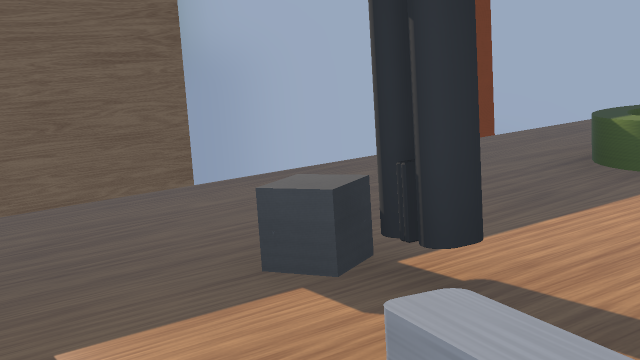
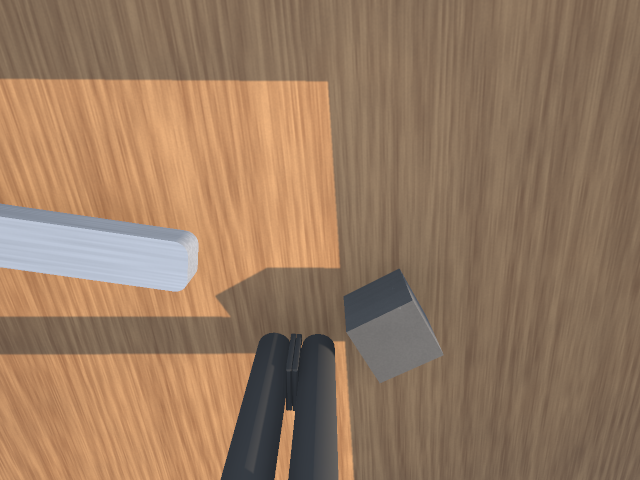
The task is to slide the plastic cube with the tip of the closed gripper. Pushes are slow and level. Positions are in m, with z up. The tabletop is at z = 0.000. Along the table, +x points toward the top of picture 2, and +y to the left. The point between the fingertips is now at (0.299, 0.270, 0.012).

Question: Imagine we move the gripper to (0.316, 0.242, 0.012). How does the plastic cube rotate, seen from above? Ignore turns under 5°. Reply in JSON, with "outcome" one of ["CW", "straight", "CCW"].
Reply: {"outcome": "CW"}

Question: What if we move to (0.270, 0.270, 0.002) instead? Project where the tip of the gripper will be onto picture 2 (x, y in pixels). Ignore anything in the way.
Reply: (299, 390)
